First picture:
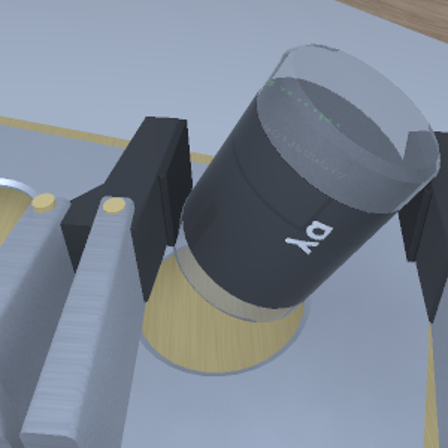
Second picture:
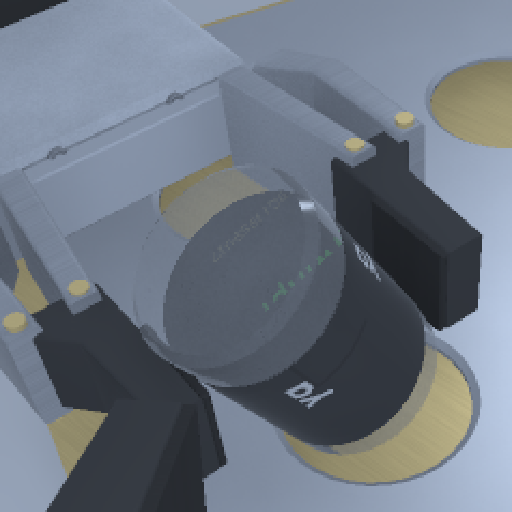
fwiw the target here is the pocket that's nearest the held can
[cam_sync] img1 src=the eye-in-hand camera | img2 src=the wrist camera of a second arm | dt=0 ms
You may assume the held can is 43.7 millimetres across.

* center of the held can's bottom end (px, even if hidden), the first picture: (238, 255)
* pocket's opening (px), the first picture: (221, 292)
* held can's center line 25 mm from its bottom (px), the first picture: (283, 203)
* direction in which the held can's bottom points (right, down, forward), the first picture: [-0.49, 0.67, 0.55]
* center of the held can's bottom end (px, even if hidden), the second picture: (357, 372)
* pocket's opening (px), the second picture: (374, 399)
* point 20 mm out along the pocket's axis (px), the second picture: (372, 347)
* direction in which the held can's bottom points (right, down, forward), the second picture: [0.45, 0.28, 0.85]
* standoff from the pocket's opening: 15.7 mm
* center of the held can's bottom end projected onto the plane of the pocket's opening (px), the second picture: (360, 412)
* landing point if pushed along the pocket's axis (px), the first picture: (239, 291)
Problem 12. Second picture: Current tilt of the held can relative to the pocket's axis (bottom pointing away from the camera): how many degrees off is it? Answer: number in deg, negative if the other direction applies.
+17
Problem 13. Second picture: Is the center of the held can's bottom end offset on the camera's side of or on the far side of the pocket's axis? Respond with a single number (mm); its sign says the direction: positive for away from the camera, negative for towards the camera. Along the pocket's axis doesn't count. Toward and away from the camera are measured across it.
-4.0
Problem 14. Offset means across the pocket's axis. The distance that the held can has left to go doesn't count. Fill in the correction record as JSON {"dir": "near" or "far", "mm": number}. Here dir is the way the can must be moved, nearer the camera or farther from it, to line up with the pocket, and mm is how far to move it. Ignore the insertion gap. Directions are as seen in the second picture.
{"dir": "far", "mm": 4.0}
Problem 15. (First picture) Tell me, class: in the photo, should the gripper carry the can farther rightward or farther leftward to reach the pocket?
It should carry it farther leftward.
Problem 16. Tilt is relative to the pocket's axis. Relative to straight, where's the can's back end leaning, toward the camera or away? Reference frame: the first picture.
It's leaning toward the camera.
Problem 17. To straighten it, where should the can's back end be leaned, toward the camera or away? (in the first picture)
It should be leaned away from the camera.
